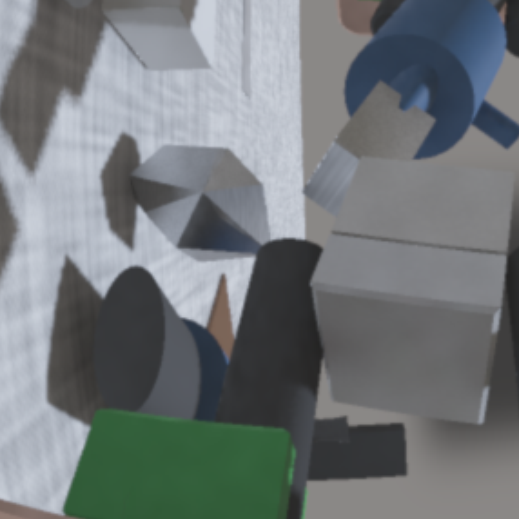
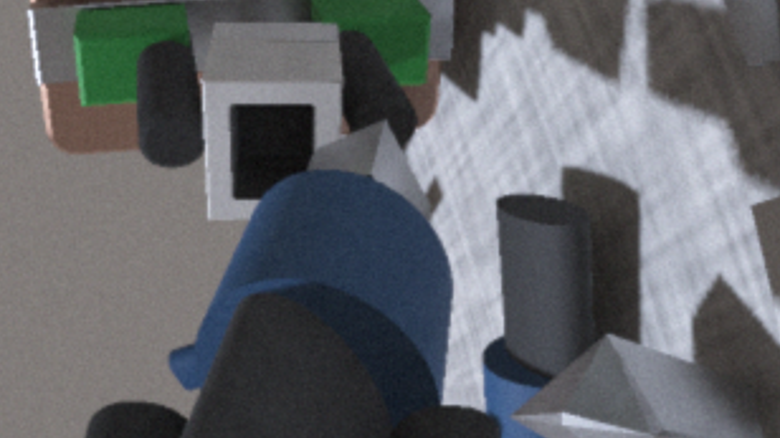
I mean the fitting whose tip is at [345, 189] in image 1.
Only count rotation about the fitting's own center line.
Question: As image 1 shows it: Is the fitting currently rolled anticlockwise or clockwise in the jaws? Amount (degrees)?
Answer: 30° clockwise
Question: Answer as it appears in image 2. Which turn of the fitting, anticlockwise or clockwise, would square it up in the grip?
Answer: Clockwise
